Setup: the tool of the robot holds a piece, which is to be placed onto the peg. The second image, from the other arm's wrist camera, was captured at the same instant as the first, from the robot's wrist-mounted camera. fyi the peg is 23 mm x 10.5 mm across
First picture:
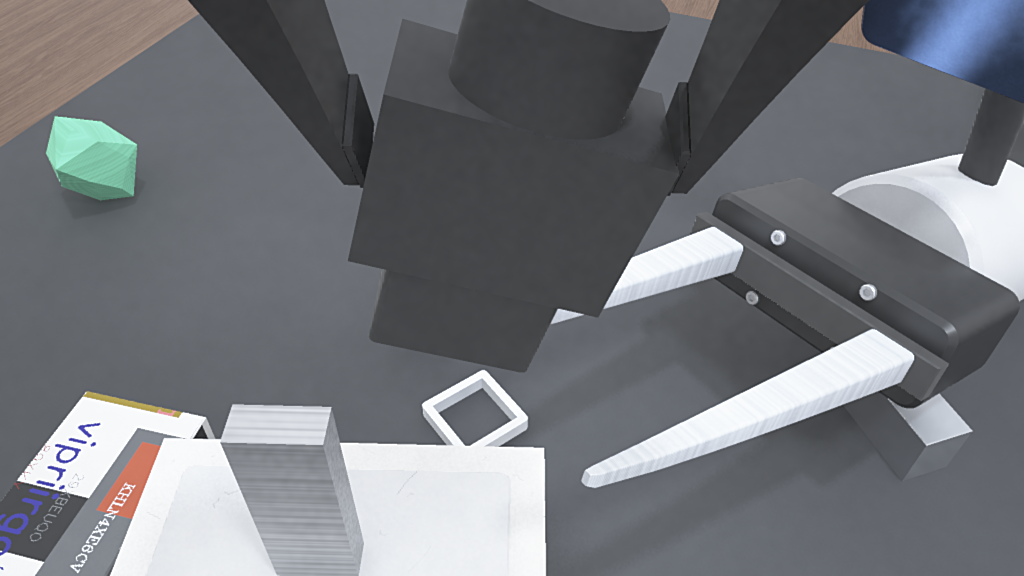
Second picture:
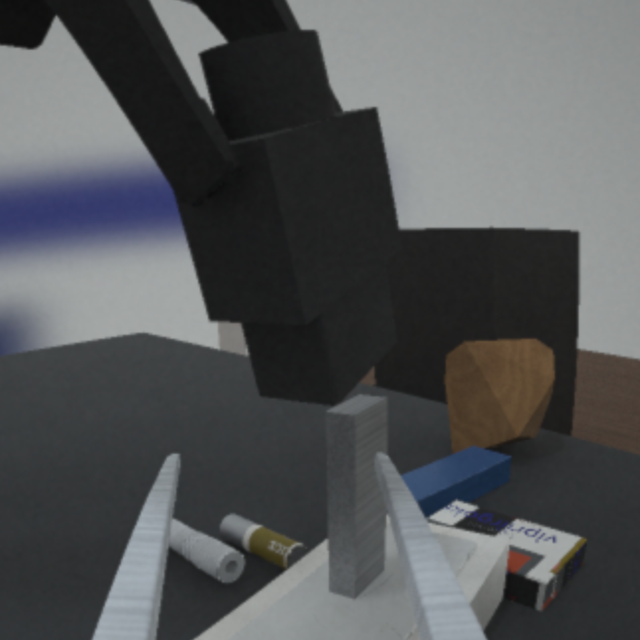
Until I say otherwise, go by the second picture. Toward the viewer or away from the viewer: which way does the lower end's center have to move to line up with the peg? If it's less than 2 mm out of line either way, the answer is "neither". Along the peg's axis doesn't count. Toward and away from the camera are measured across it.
away
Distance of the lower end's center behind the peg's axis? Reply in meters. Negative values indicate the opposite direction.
-0.0417
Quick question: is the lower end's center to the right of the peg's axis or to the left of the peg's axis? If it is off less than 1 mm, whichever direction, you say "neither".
left
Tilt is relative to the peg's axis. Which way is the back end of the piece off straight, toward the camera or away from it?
Toward the camera, by 14°.
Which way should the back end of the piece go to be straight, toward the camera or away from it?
Away from the camera, by 14°.
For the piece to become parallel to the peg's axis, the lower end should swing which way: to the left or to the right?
left
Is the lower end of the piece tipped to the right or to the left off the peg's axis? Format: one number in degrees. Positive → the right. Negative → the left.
8
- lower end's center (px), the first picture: (452, 319)
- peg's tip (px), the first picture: (276, 424)
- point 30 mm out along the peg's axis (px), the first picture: (248, 337)
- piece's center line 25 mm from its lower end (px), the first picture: (482, 239)
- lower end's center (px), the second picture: (331, 367)
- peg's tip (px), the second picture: (357, 404)
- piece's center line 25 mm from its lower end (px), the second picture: (312, 272)
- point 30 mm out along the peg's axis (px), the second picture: (355, 311)
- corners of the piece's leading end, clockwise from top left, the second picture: (256, 396), (326, 336), (399, 340), (337, 407)
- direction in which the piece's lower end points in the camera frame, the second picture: [0.23, 0.86, 0.46]
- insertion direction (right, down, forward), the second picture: [0.06, 0.96, 0.26]
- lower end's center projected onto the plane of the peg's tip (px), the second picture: (333, 447)
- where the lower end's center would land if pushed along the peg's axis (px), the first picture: (455, 379)
